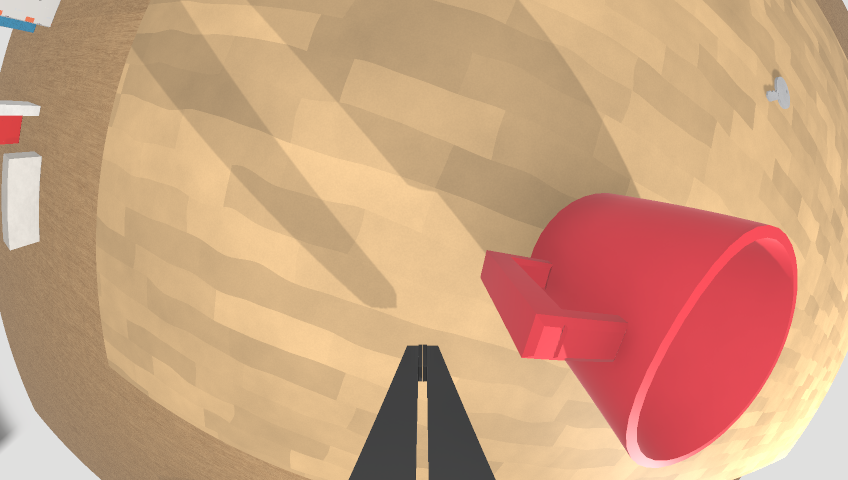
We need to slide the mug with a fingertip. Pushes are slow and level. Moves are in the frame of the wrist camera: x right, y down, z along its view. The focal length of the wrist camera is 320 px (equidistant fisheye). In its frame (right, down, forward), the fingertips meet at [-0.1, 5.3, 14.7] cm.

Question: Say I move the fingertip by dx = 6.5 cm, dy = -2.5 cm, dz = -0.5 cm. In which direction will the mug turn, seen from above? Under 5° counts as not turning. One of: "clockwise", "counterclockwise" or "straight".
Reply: straight

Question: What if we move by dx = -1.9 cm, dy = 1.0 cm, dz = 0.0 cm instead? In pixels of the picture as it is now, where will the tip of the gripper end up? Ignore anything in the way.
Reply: [384, 369]

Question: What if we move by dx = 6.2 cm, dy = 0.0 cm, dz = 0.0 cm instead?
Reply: [545, 346]

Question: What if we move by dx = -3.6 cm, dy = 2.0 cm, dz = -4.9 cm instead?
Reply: [323, 440]
